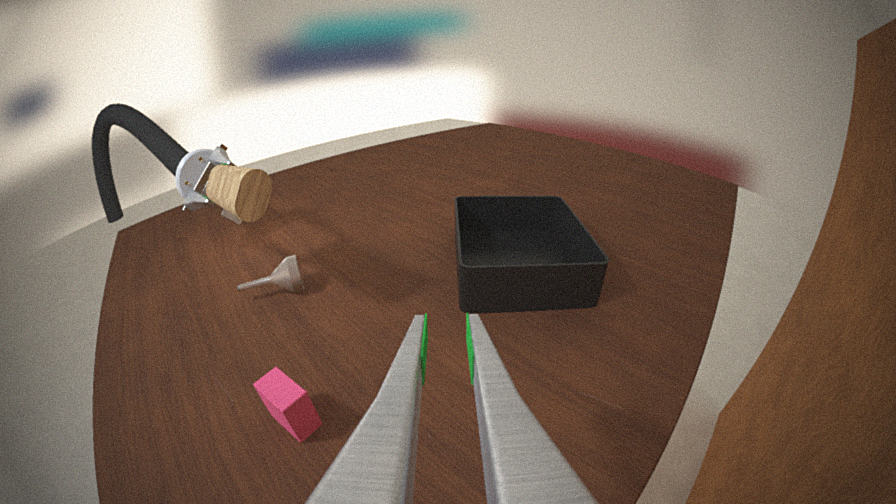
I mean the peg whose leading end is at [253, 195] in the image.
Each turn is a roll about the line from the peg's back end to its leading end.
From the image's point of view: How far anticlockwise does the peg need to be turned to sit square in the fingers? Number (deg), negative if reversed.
-15
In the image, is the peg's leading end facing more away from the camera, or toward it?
toward
